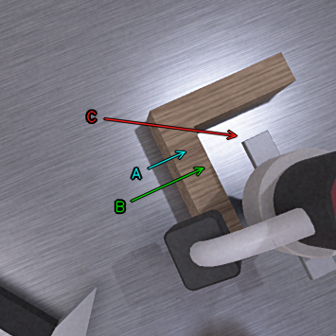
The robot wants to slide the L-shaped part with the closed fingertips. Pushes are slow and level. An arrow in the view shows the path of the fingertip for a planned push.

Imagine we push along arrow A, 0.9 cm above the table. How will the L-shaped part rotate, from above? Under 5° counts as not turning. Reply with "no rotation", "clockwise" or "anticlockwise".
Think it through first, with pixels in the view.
The push goes from [148, 168] to [184, 151].
In the view, it goes mostly right.
The center of mass is at [209, 138].
The push's line passes through the center of mass.
Pushing right, through the center of mass, slides it with almost no turn.
Answer: no rotation
